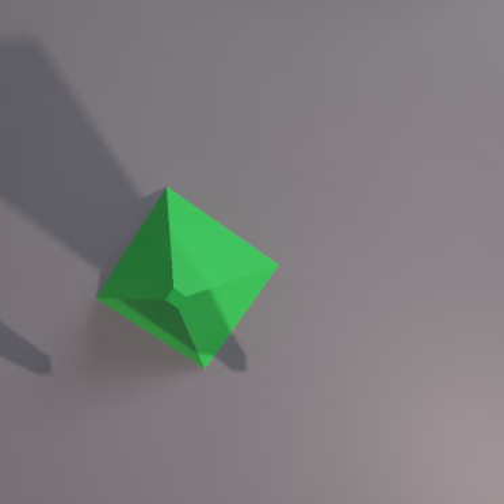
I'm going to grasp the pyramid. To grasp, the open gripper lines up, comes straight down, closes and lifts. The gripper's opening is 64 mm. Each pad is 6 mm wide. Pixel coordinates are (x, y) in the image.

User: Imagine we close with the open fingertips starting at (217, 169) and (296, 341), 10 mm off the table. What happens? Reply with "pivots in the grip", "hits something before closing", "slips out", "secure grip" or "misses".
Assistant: misses
